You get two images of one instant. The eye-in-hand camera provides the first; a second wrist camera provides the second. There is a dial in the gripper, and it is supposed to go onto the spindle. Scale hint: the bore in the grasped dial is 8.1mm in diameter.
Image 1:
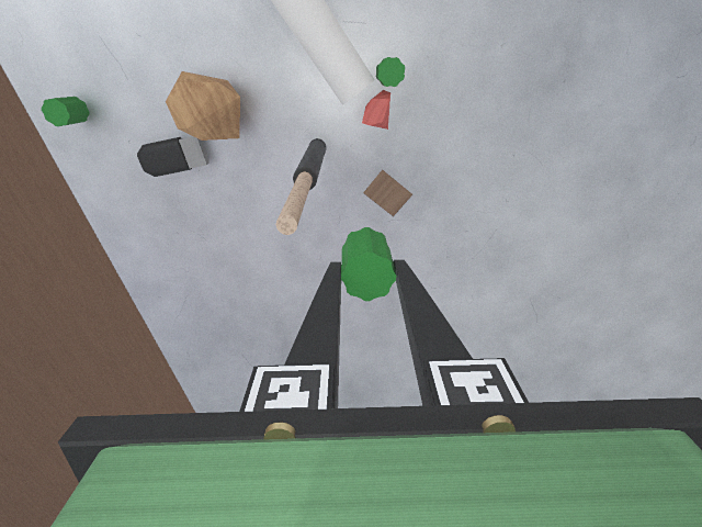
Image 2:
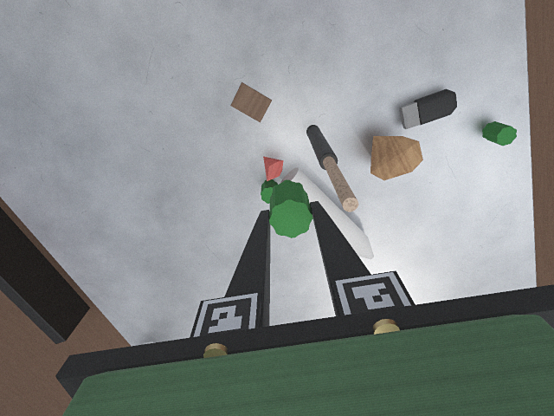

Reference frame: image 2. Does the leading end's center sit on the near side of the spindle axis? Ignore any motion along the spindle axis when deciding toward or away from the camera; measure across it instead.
yes
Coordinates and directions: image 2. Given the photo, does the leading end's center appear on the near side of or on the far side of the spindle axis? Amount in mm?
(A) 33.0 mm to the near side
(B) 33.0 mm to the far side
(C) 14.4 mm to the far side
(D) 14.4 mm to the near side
D
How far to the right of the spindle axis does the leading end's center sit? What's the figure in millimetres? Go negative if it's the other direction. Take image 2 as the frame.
-27.3
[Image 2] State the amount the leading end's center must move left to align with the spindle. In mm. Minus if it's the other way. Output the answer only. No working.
-27.3
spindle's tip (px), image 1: (286, 225)
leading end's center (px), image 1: (365, 249)
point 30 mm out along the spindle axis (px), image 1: (272, 260)
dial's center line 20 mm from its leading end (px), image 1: (368, 273)
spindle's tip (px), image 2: (350, 204)
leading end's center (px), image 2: (288, 197)
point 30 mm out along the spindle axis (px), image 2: (367, 236)
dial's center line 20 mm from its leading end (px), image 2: (290, 216)
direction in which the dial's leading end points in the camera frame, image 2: [-0.01, -0.44, 0.90]
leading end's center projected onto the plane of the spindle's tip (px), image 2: (288, 196)
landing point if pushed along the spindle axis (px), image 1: (365, 247)
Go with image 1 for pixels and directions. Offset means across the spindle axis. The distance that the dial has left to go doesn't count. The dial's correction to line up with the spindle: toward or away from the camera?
Toward
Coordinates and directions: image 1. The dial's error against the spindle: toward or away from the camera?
Away
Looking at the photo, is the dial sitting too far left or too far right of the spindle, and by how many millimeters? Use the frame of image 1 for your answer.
Too far right, 30.5 mm
